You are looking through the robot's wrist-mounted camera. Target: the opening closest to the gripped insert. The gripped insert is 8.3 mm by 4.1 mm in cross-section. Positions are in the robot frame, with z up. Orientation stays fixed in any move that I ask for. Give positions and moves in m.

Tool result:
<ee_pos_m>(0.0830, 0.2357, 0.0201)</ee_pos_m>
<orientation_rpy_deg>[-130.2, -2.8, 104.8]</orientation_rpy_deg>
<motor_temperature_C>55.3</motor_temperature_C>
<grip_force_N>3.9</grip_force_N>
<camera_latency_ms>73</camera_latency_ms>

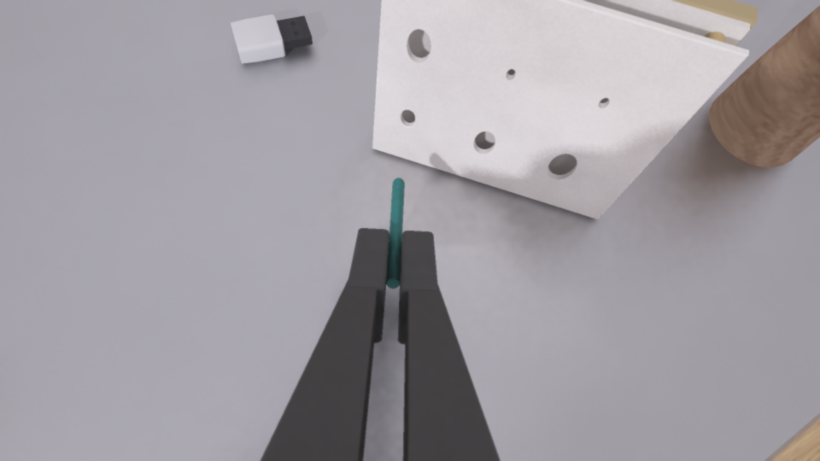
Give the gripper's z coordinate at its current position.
0.0201 m
